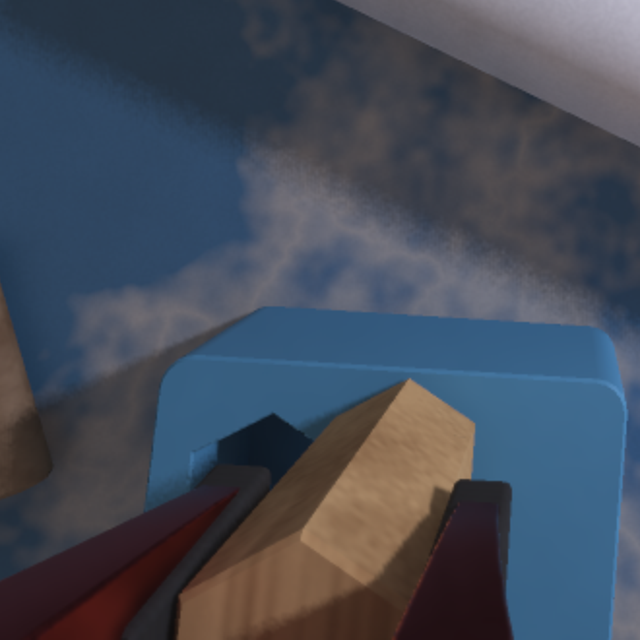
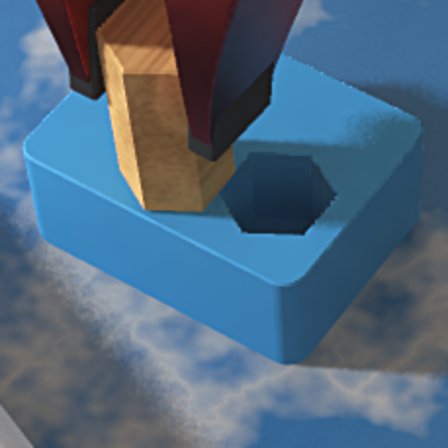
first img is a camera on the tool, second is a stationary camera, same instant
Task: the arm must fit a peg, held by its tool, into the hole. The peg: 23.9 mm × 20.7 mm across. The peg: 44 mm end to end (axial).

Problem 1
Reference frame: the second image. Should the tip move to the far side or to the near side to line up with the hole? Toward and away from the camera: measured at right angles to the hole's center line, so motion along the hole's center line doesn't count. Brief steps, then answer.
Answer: The second image: tip at x=177, y=172, hole at x=277, y=192
The first image: tip at x=402, y=461, hole at x=262, y=501
Let g be the gap along the axis, d the offset away from the second image's camera, and s the offset to the right in the second image
s ≈ -20.1 mm
In the second image it looks 5.0 mm out along the axis: 0.65 g + 0.76 d + 0.03 s = 5.0
In the first image it looks 12.9 mm across the axis (right is positive): 0.95 d - 0.32 s = 12.9
Solving: g = 0.7 mm, d = 6.8 mm
=> near side
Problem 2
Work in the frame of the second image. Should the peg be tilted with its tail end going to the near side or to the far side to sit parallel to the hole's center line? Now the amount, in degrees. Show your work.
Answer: If it were straight, the peg would be seen about 41° from end-on
It's seen about 38° from end-on
Its tail end leans 41 - 38 = 3° to the near side, so its tip points to the far side
=> 3 deg to the far side
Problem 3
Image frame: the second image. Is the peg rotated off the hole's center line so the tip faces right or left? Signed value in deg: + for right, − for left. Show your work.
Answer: Tip at x=177, y=172
30 mm back along its center line: x=164, y=78
If it were straight, that would be at x=167, y=72
The difference has a component of 2.7 px left
At about 5.13 px/mm, that's 2.7 / 5.13 = 0.5 mm
Its tail end leans asin(0.5 / 30) = 1° that way, so its tip points right
=> +1
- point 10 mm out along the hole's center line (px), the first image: x=231, y=541
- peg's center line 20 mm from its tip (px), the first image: x=364, y=532
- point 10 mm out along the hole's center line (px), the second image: x=275, y=161
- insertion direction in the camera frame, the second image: [-0.02, 0.57, 0.82]
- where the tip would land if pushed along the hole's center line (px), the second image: x=178, y=174
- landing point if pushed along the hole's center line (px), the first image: x=403, y=459
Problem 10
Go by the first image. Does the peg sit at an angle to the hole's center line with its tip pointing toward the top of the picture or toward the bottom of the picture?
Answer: down
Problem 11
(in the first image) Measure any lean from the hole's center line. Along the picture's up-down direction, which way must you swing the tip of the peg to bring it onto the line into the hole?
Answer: Upward
